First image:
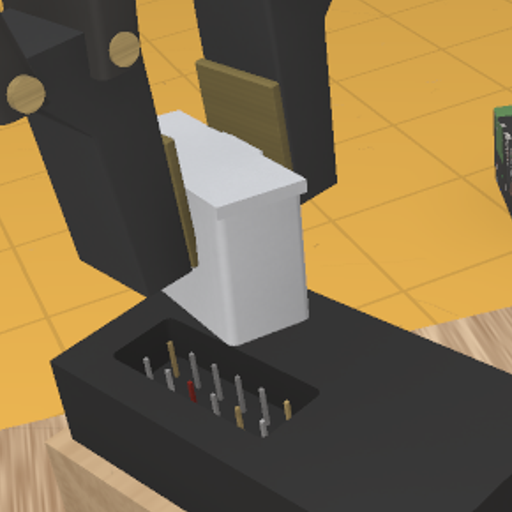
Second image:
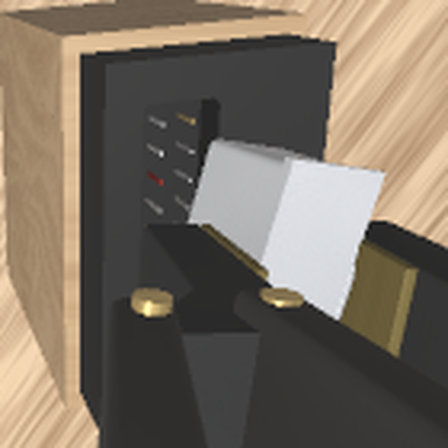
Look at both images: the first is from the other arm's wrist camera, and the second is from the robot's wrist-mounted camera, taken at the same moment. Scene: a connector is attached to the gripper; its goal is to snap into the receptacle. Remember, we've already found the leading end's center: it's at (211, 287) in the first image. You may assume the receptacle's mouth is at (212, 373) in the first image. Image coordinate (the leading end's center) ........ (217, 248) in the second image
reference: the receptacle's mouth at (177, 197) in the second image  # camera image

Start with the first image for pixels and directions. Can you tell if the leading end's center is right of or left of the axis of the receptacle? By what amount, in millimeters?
2.7 mm right
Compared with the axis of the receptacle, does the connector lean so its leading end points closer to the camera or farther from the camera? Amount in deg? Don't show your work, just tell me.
5.2 degrees closer
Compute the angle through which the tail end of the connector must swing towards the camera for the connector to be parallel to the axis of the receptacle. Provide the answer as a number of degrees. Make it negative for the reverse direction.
5.2
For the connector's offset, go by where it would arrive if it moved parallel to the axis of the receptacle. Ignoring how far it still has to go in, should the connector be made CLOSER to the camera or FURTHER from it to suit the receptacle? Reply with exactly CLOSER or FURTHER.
FURTHER
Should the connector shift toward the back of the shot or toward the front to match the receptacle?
Toward the back
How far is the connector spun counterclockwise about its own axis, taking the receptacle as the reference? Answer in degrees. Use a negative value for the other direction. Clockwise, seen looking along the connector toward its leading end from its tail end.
-14.5
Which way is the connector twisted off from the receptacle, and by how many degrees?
Clockwise, 14.5°
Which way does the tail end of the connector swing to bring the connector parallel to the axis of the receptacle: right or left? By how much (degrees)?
3.5 degrees left
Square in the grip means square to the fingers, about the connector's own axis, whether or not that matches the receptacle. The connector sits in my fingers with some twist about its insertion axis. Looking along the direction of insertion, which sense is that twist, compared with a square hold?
Clockwise
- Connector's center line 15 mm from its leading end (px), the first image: (201, 204)
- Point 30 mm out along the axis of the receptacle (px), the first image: (183, 228)
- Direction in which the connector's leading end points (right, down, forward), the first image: [0.09, 0.88, 0.46]
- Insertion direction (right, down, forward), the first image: [0.14, 0.83, 0.55]
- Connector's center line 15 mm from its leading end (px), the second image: (265, 276)
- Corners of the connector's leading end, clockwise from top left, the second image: (211, 137), (286, 149), (223, 350), (153, 342)
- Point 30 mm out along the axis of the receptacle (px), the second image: (242, 247)
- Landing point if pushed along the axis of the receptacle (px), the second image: (178, 216)
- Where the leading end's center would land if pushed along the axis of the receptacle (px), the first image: (229, 380)
